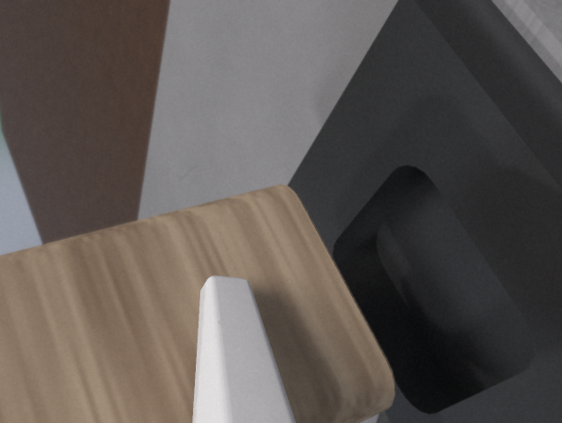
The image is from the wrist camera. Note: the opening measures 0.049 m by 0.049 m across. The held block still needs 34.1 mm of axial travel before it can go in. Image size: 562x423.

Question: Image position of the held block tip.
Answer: (298, 319)
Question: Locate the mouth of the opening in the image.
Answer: (414, 295)
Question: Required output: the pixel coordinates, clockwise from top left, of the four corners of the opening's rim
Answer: (410, 149), (551, 358), (417, 421), (324, 253)
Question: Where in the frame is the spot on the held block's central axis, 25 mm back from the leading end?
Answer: (187, 358)
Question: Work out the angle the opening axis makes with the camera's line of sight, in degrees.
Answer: 52
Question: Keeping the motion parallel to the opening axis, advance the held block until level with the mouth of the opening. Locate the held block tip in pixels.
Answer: (426, 274)
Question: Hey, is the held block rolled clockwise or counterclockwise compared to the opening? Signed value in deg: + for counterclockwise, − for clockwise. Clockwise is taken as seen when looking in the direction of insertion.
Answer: -1
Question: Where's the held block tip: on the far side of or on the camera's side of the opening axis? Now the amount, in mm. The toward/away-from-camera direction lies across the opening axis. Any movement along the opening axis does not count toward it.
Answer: 6.9 mm to the camera's side
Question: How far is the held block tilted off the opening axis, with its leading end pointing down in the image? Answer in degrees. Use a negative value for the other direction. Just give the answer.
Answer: 0
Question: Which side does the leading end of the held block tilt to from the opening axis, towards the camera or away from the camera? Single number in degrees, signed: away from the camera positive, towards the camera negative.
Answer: 0
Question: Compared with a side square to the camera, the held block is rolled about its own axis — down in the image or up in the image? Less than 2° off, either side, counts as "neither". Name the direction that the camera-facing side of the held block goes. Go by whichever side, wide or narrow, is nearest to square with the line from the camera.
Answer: Up
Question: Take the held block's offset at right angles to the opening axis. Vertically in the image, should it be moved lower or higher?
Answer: Lower
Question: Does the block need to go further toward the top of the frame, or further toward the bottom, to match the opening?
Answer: Further toward the bottom
